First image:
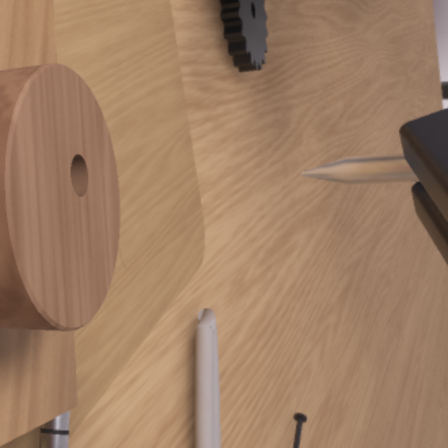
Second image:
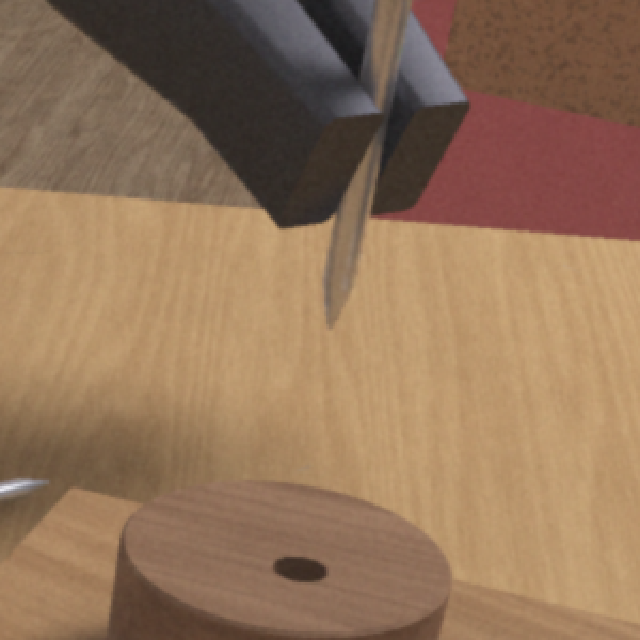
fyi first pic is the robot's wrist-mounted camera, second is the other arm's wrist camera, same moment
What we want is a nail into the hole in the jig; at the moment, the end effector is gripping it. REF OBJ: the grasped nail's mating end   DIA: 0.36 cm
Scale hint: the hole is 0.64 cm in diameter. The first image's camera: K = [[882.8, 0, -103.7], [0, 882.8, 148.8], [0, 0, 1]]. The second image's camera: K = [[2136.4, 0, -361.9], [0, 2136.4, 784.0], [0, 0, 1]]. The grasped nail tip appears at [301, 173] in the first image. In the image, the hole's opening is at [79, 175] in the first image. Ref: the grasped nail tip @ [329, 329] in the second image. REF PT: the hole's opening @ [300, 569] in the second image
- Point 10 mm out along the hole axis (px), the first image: [145, 171]
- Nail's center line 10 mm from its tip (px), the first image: [388, 168]
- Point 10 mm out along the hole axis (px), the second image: [315, 493]
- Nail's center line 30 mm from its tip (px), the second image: [382, 54]
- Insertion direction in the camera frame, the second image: [0.00, 0.82, 0.57]
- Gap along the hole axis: 30.4 mm
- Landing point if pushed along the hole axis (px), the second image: [283, 570]
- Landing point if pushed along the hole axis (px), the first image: [83, 186]
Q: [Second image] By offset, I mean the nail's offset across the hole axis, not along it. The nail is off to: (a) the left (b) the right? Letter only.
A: a
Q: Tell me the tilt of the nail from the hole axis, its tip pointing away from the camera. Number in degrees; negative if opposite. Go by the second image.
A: 0
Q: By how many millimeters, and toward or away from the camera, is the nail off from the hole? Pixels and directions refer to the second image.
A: 0.8 mm toward the camera.
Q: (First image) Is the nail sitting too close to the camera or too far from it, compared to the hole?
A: Too far
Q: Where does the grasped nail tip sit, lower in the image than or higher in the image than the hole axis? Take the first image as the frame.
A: Lower
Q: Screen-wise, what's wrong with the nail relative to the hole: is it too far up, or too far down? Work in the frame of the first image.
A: It's too far down on the screen.
